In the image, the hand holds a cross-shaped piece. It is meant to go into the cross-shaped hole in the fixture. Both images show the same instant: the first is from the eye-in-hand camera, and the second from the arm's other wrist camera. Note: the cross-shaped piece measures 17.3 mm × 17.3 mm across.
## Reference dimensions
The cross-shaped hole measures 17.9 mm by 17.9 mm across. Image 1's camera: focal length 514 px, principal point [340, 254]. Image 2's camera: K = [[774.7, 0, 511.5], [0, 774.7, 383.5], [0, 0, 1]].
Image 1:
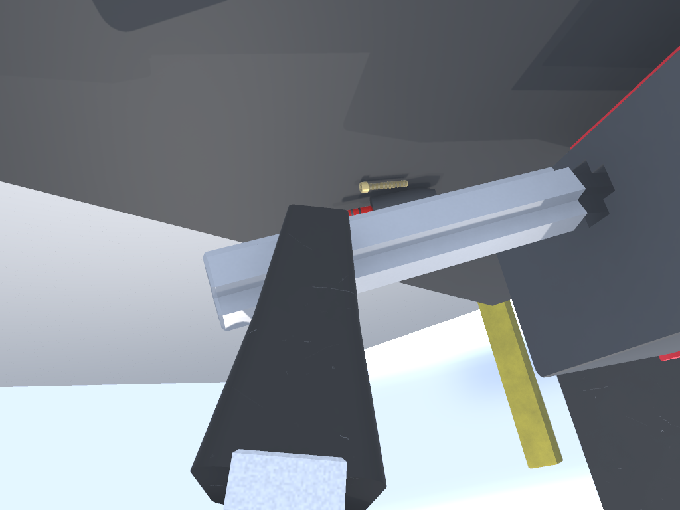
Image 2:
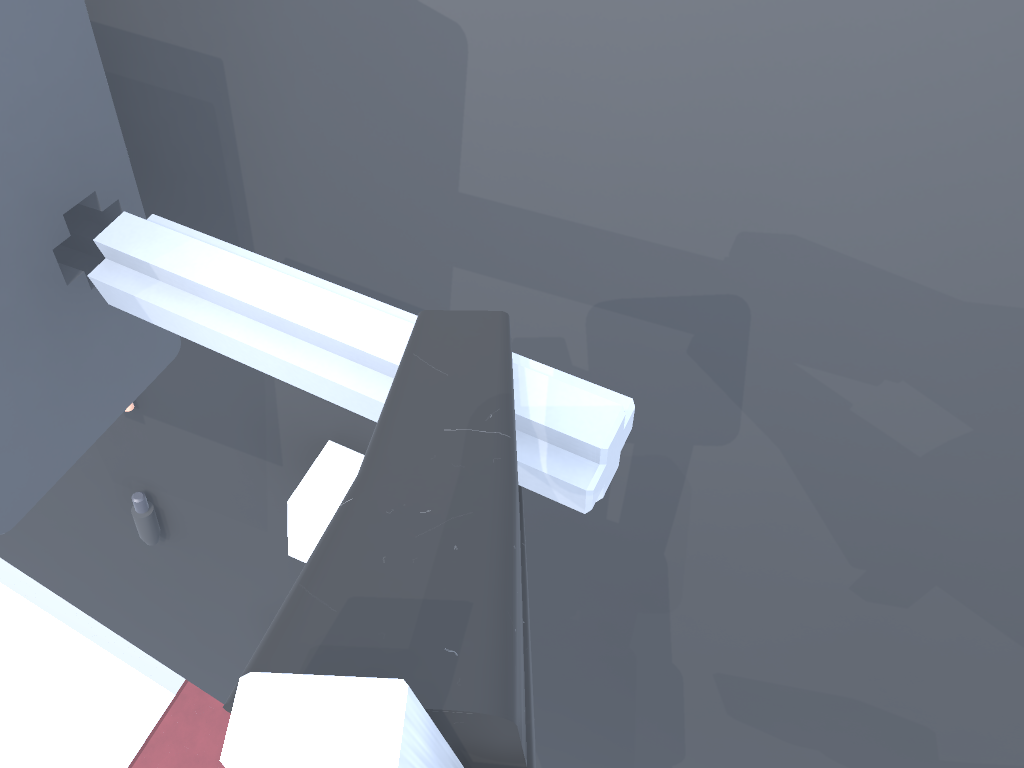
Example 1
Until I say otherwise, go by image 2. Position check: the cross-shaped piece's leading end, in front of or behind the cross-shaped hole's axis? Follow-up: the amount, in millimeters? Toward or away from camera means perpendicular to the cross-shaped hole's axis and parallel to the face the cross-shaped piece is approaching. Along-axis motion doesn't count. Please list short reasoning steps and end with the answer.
Image 2: tip at [127, 257], cross-shaped hole at [93, 241]
Image 1: tip at [564, 197], cross-shaped hole at [587, 193]
Let g be the gap along the axis, d the offset away from image 2's camera, and s the offset downward in image 2
s ≈ 0.8 mm
In image 2 it looks 6.2 mm out along the axis: 0.79 g + 0.62 d = 6.2
In image 1 it looks 0.8 mm across the axis (down is positive): -0.93 d + 0.36 s = 0.8
Solving: g = 8.3 mm, d = -0.6 mm
So: 0.6 mm in front

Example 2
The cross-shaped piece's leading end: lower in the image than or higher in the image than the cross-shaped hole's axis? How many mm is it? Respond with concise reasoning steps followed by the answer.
Tip at [127, 257], cross-shaped hole at [93, 241]
Gap along the axis ≈ 8.3 mm
Pushed straight in, it lands at [90, 244]
Its miss has a component of 4.0 px toward the bottom of the picture
Scale that way ≈ 5.21 px/mm
Offset = 4.0 / 5.21 = 0.8 mm
So: 0.8 mm lower

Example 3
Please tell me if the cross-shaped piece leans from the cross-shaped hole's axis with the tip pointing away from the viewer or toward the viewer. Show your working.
If it were straight, the cross-shaped piece would be seen about 54° from end-on
It's seen about 45° from end-on
Its back end leans 54 - 45 = 9° toward the viewer, so its tip points away from the viewer
So: Away

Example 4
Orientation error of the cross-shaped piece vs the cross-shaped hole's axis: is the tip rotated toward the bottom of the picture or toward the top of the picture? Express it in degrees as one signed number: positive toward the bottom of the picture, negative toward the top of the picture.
-3

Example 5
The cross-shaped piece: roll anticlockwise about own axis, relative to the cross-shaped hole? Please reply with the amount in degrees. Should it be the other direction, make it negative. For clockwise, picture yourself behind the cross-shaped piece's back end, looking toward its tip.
+11

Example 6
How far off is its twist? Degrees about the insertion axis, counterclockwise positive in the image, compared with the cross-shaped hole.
+11
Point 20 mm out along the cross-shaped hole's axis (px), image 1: [528, 197]
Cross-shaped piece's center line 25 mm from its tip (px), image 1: [489, 218]
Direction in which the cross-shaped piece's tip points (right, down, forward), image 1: [0.93, -0.25, 0.27]
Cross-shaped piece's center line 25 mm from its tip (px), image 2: [230, 299]
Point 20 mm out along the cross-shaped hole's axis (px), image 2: [184, 272]
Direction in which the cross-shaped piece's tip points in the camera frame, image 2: [-0.89, -0.35, 0.30]
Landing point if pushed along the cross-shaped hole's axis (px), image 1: [588, 196]
